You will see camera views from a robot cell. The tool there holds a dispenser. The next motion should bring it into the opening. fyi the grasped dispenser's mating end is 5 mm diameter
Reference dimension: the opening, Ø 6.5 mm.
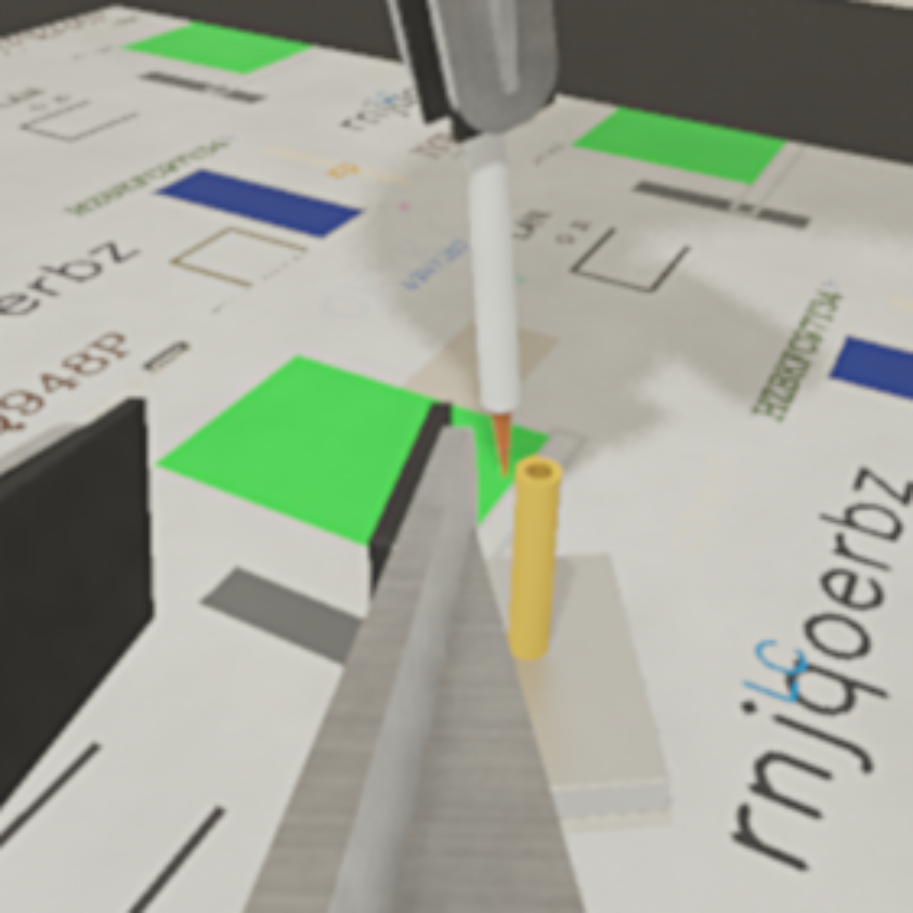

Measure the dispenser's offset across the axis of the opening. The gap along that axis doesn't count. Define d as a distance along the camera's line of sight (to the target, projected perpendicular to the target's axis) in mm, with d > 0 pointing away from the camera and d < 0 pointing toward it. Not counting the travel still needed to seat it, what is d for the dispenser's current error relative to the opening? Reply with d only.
-6
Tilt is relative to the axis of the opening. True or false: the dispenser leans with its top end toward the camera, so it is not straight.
False
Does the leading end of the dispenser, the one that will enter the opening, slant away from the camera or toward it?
toward
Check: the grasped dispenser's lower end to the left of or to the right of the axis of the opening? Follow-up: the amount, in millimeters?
left, 8 mm
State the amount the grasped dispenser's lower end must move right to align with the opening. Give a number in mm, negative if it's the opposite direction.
8
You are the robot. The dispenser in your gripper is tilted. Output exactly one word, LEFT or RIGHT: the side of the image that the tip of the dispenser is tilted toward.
RIGHT
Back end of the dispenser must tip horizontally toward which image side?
Right
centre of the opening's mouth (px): (539, 471)
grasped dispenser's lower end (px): (505, 475)
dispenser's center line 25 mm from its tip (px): (499, 374)
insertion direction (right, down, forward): [-0.05, 0.89, 0.44]
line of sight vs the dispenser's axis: 60°
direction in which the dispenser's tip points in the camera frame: [0.04, 0.95, 0.31]
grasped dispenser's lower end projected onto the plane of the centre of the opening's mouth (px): (504, 485)
